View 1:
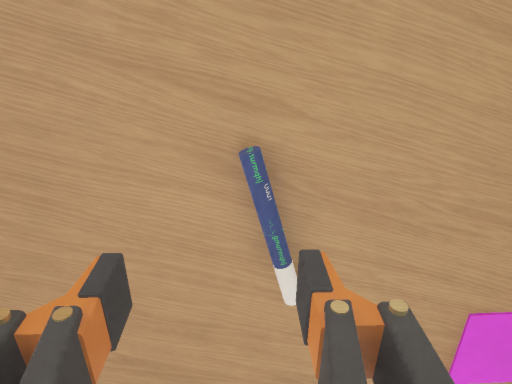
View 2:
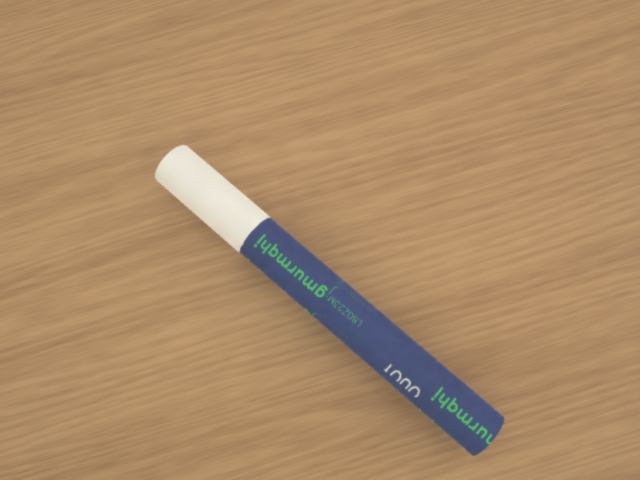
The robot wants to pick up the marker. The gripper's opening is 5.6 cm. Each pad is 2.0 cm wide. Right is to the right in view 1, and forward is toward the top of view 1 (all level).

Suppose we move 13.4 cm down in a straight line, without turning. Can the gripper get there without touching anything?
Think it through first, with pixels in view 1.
Path of the gripper's tip: (213, 278) to (227, 148)
Height above the table: 14.8 cm to 1.4 cm
Nothing is in the way.
Answer: Yes
